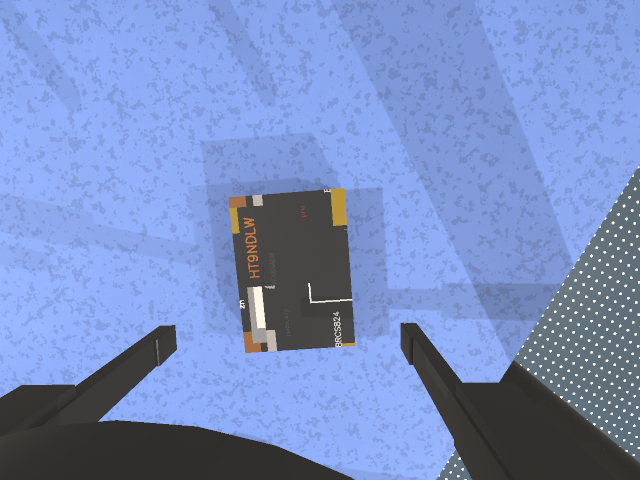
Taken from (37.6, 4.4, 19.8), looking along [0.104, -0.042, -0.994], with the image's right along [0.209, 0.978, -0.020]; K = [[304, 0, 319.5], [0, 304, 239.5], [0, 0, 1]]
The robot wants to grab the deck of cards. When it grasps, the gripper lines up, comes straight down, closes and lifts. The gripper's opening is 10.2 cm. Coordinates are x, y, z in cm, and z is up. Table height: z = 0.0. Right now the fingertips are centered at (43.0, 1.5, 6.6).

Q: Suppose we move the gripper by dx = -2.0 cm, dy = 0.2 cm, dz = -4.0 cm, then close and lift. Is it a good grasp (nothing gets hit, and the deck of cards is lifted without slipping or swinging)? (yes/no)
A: no

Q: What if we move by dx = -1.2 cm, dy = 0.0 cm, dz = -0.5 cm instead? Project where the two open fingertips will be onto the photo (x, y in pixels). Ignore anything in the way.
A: (174, 308) and (393, 306)

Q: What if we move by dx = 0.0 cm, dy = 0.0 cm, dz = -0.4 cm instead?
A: (180, 333) and (398, 331)

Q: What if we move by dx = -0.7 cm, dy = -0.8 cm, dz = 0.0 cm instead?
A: (156, 326) and (380, 324)

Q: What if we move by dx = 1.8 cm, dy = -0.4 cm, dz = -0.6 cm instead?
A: (183, 367) and (394, 366)

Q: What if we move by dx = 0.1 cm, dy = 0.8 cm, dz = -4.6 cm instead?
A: (226, 303) and (395, 302)

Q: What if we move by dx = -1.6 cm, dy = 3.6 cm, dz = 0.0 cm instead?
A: (245, 287) and (475, 284)

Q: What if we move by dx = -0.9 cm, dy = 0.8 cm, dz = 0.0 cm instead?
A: (188, 316) and (413, 313)

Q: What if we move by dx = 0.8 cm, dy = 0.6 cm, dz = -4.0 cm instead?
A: (222, 319) and (396, 317)
